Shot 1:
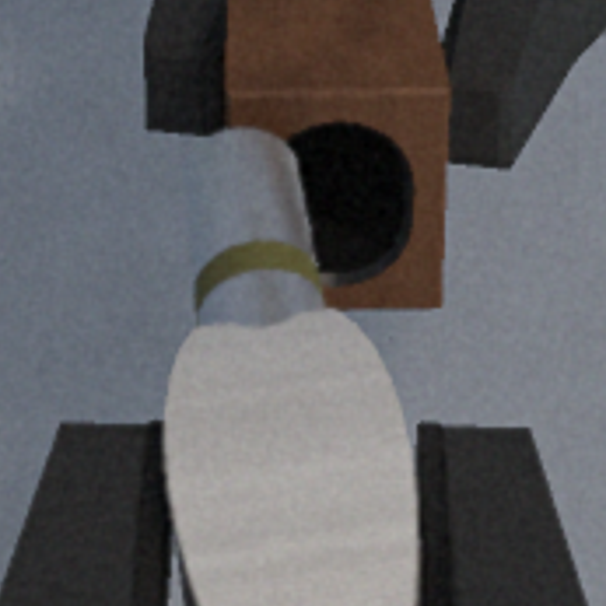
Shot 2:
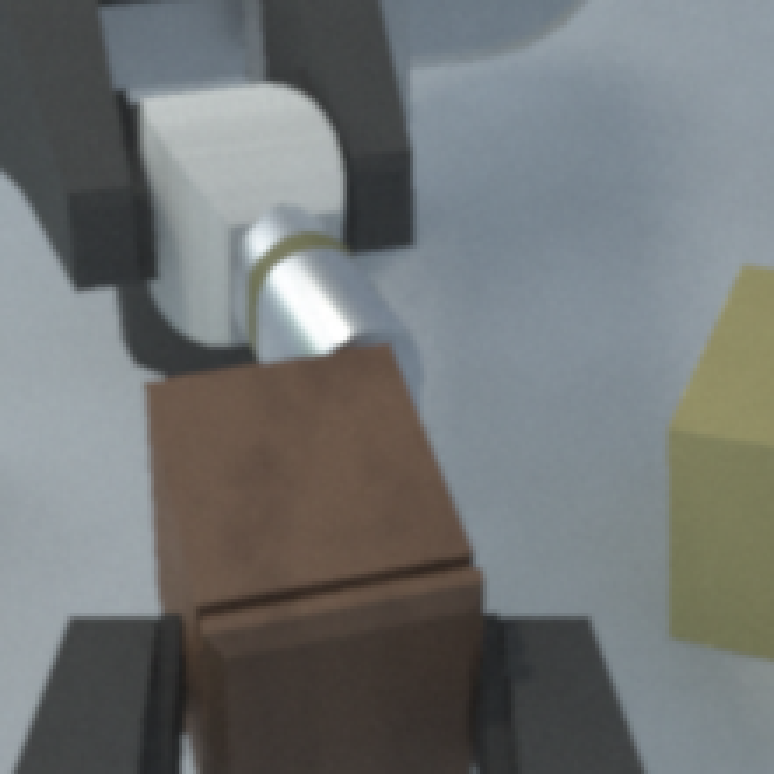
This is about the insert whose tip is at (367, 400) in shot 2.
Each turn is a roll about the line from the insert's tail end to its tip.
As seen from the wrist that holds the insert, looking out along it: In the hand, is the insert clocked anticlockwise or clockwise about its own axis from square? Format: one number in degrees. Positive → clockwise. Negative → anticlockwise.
-4
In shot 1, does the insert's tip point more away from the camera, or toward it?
Away
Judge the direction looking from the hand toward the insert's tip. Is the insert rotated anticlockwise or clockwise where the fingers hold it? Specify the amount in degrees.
Anticlockwise, 4 degrees
